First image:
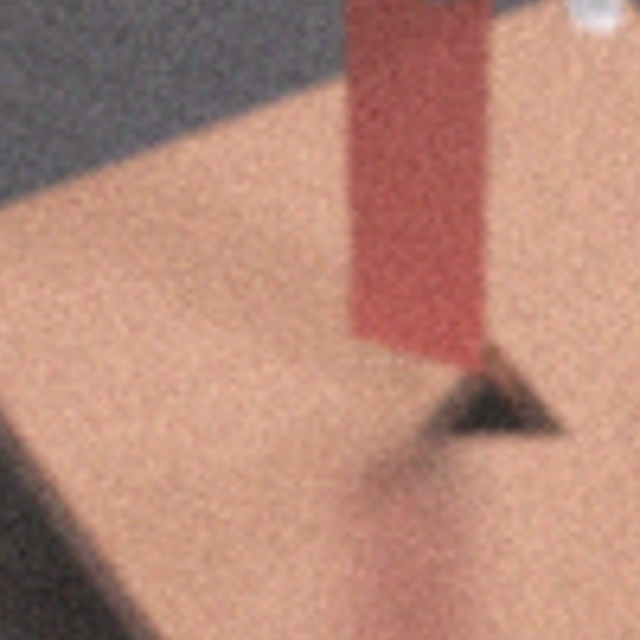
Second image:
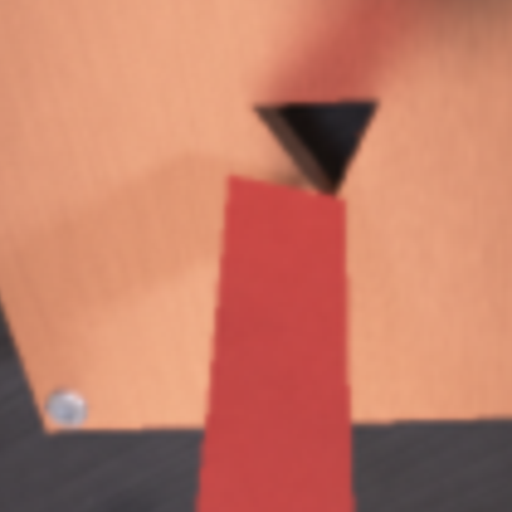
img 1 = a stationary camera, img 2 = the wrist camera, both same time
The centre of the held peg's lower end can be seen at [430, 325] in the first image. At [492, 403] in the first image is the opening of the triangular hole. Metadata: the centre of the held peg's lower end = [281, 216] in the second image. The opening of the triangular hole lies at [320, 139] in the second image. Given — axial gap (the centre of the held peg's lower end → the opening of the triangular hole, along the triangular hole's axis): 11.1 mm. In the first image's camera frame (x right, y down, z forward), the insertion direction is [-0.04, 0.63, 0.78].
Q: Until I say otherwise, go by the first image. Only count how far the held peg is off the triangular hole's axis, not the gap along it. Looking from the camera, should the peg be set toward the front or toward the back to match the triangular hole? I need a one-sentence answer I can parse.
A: It should be set toward the front.
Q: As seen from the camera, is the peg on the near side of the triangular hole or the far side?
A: far
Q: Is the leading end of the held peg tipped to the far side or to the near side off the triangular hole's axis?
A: Far side
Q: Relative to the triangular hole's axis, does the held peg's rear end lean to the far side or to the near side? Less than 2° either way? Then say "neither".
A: Near side
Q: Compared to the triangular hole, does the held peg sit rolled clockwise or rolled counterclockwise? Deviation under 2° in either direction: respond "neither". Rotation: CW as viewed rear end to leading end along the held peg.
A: Clockwise
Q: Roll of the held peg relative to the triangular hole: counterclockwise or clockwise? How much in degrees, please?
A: Clockwise, 19°
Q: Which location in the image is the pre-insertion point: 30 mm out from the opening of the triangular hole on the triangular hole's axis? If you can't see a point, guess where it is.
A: [499, 217]
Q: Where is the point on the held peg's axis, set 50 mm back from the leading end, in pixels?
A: [432, 39]
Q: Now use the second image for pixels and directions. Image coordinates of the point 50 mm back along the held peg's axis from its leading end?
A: [272, 464]
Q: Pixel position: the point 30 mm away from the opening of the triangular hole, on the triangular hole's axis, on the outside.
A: [294, 249]
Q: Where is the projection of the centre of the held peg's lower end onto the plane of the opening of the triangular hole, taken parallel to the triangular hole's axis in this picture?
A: [291, 178]
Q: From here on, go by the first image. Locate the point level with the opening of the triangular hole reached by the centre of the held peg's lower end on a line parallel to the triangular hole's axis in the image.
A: [428, 392]
